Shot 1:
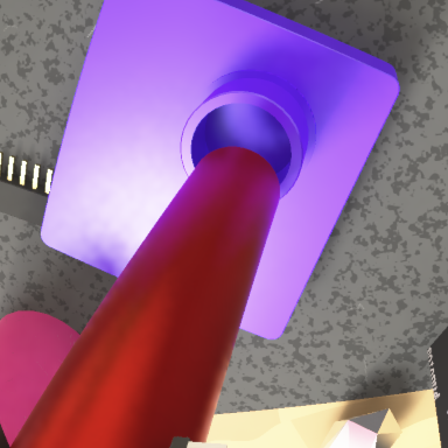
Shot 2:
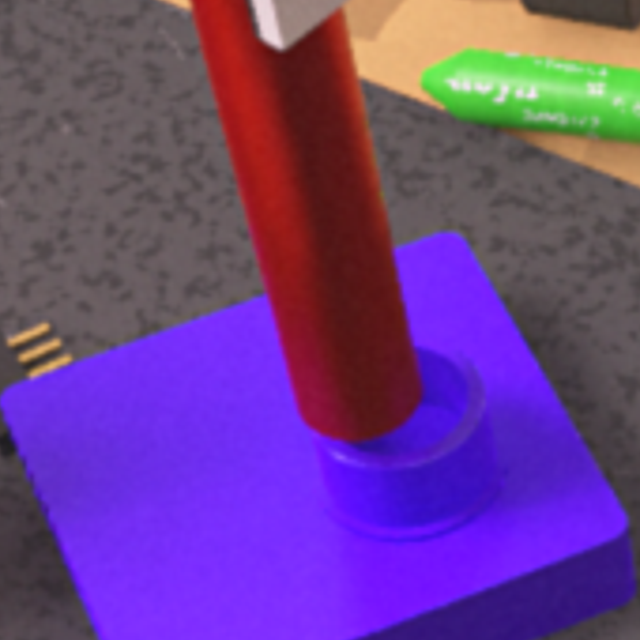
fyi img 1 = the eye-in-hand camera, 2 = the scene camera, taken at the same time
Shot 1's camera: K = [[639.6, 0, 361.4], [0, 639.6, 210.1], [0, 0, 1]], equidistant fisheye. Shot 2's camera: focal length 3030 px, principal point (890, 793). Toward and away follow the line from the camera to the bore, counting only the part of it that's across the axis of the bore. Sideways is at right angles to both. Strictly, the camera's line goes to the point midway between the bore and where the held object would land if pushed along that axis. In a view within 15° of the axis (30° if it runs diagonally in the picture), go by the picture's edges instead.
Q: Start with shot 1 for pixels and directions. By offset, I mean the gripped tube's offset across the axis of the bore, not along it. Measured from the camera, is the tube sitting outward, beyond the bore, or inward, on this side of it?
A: Outward
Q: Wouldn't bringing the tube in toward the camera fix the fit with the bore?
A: Yes
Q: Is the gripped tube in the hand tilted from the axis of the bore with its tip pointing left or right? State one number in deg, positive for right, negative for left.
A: 0
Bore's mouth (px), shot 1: (240, 153)
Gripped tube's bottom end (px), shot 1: (235, 190)
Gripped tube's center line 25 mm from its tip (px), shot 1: (213, 234)
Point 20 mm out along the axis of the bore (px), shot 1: (224, 181)
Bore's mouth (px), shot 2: (395, 399)
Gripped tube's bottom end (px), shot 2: (359, 393)
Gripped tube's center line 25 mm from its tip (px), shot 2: (335, 292)
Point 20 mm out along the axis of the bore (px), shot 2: (378, 320)
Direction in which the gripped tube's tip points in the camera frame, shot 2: [0.02, 0.57, 0.82]
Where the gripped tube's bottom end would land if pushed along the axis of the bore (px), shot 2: (365, 422)
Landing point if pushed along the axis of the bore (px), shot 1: (240, 179)
